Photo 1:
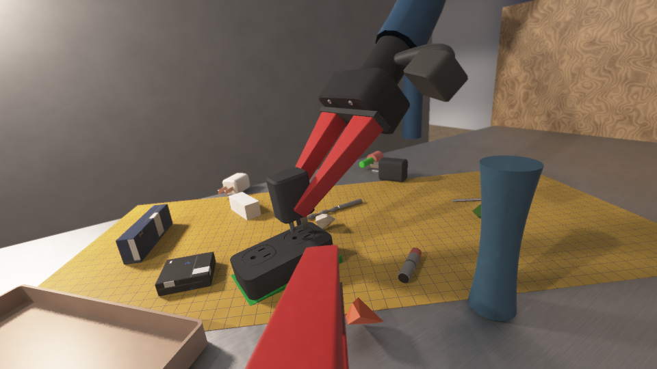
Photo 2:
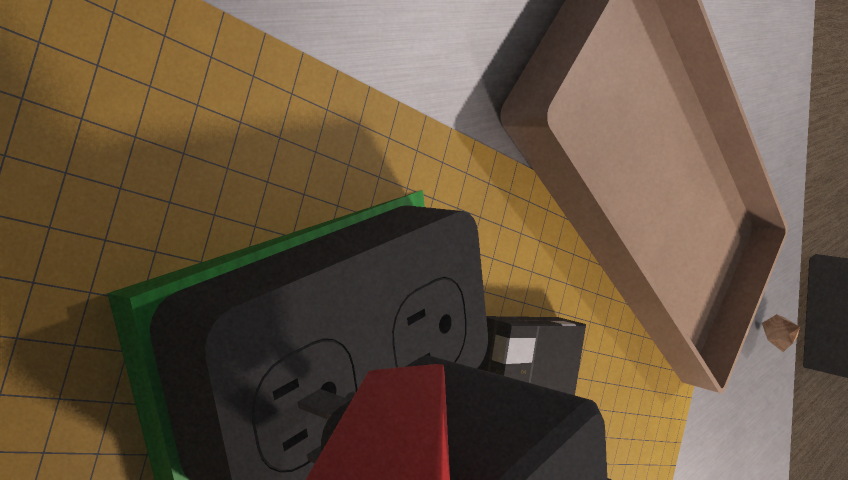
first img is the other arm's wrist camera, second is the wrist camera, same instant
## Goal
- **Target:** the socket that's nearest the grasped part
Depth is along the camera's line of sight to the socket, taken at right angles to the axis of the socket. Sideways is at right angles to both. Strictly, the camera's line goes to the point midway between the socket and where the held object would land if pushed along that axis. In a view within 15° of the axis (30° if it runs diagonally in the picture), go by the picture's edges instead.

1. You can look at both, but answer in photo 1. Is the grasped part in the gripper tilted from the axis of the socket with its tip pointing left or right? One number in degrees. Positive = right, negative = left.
0
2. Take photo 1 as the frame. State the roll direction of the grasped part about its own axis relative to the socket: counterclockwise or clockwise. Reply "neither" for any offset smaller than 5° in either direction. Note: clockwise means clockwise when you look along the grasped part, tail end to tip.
neither
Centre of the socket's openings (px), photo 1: (299, 235)
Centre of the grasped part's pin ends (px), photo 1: (298, 229)
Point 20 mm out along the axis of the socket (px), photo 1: (296, 217)
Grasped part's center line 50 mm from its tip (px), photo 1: (288, 182)
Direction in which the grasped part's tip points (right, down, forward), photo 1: [0.15, 0.91, 0.39]
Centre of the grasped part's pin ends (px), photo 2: (330, 413)
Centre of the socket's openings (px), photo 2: (308, 404)
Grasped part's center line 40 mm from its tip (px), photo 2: (475, 469)
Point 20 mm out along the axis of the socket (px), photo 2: (370, 428)
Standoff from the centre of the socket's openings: 7.3 mm
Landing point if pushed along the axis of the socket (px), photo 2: (308, 404)
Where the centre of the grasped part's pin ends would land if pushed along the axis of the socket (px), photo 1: (299, 235)
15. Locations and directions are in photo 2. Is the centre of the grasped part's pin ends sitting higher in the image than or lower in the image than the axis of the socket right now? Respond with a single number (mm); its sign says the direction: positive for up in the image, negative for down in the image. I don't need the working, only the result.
-0.1
